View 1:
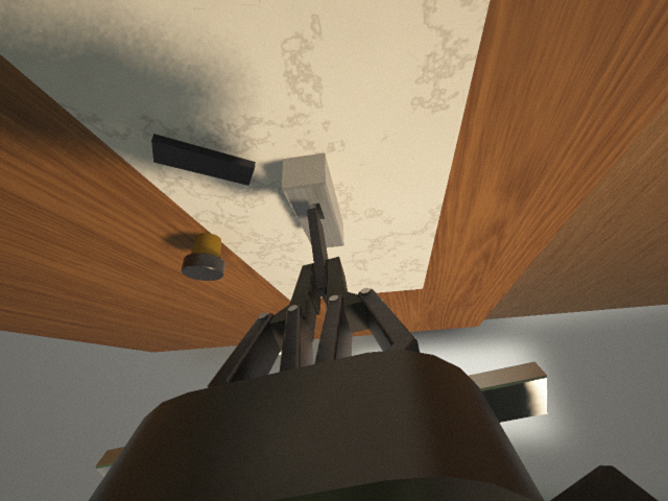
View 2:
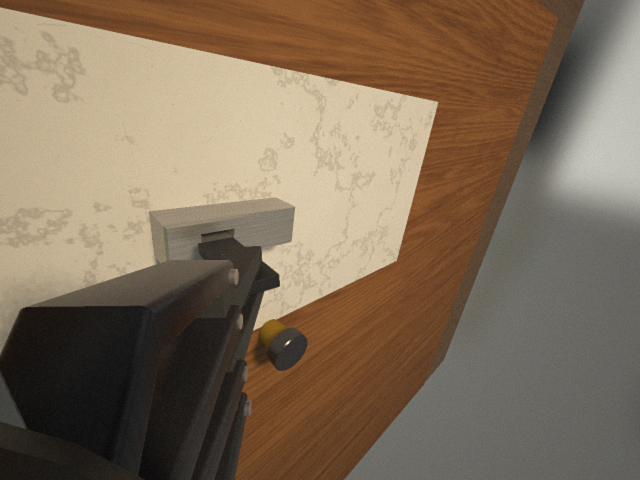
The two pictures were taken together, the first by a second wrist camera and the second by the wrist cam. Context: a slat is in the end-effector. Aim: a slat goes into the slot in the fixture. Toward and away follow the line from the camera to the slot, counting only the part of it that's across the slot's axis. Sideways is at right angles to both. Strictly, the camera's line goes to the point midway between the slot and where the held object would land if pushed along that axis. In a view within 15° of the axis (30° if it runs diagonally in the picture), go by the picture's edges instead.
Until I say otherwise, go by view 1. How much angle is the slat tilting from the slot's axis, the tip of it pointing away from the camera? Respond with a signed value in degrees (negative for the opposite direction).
10.7
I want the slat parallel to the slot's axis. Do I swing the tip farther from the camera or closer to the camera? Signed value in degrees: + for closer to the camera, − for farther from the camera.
10.7
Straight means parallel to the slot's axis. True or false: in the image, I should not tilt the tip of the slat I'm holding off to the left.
True
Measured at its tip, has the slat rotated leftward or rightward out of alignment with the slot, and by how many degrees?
Leftward, 6.2°
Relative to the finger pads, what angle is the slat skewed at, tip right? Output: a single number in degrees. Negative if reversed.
0.0
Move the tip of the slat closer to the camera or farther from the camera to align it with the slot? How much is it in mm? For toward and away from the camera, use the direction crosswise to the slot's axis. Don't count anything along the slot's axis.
Farther, 5.5 mm
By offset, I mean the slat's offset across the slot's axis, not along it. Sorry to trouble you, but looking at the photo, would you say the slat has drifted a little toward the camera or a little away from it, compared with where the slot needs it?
toward
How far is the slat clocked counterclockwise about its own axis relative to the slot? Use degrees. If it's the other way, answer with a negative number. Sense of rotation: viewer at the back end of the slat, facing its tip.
2.9
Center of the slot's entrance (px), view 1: [317, 211]
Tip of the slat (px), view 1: [315, 218]
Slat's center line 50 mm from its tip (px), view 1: [323, 274]
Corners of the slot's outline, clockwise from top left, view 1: [309, 204], [319, 203], [325, 218], [316, 219]
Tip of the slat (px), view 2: [216, 244]
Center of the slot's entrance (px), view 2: [218, 236]
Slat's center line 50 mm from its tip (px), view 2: [245, 274]
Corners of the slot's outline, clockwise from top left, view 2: [201, 234], [234, 228], [234, 238], [201, 244]
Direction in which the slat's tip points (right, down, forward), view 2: [-0.57, -0.27, 0.78]
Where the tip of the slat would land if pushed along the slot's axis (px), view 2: [209, 239]
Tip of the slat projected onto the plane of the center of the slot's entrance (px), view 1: [315, 207]
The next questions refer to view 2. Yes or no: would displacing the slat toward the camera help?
No
